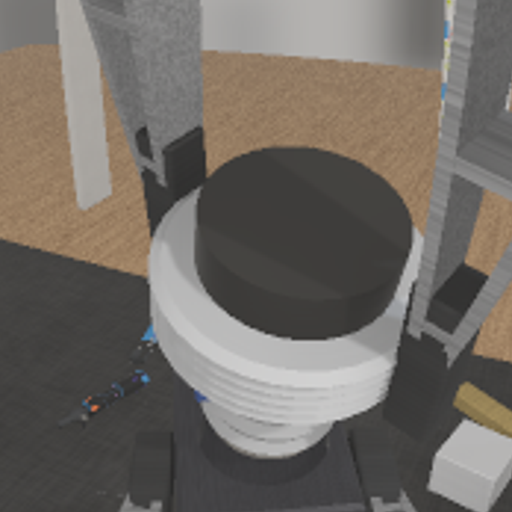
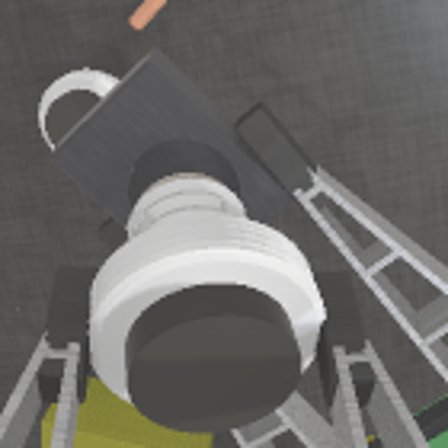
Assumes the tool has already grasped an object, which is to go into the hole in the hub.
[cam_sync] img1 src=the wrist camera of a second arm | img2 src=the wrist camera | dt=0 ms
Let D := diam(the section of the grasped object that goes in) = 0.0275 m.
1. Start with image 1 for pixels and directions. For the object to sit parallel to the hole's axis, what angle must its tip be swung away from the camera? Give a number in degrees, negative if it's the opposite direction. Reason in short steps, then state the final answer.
Tip at x=267, y=407
50 mm back along its center line: x=298, y=254
If it were straight, that would be at x=277, y=212
The difference has a component of 34.0 px towards the camera
At about 2.92 px/mm, that's 34.0 / 2.92 = 11.6 mm
Its back end leans asin(11.6 / 50) = 13° that way, so its tip points away from the camera
Answer: -13

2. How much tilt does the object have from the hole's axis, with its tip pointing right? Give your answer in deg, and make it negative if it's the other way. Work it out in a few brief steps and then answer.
Tip at x=267, y=407
50 mm back along its center line: x=298, y=254
If it were straight, that would be at x=277, y=212
The difference has a component of 21.8 px right
At about 5.66 px/mm, that's 21.8 / 5.66 = 3.9 mm
Its back end leans asin(3.9 / 50) = 4° that way, so its tip points left
Answer: -4
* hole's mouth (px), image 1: x=264, y=434
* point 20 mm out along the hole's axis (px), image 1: x=267, y=372
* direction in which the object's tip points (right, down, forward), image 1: [-0.06, 0.72, 0.69]
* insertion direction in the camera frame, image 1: [0.00, 0.87, 0.50]
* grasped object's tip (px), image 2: x=185, y=214
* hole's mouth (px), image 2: x=183, y=191
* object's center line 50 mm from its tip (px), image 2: x=209, y=347
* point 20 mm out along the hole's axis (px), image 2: x=175, y=224
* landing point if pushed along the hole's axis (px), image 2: x=189, y=196
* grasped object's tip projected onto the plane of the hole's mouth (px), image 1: x=265, y=440
